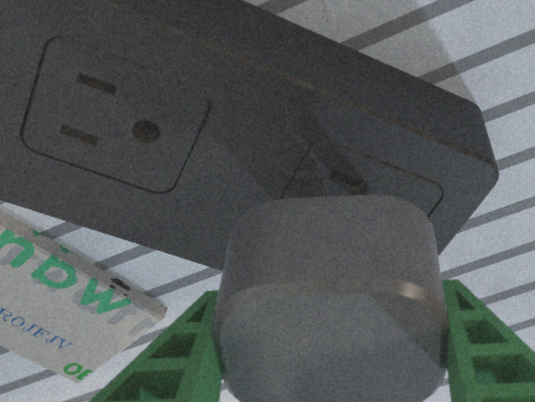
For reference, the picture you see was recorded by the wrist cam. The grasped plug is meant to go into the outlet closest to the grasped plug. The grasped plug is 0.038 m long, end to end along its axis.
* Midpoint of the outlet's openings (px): (354, 209)
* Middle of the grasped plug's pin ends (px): (336, 202)
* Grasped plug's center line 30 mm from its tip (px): (333, 318)
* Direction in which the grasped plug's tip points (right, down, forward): [-0.03, -0.55, 0.84]
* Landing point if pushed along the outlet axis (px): (336, 198)
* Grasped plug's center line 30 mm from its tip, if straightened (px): (333, 321)

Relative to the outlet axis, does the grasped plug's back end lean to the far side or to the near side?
Near side

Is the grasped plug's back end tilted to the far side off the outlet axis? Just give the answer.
No

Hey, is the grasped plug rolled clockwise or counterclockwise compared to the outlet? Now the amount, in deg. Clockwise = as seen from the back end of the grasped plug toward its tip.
Counterclockwise, 29°

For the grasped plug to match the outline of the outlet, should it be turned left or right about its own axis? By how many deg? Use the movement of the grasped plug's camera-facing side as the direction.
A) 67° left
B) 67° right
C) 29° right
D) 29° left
C

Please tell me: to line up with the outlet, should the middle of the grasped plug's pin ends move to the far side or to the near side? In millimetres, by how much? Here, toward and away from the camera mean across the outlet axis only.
Far side, 2.9 mm
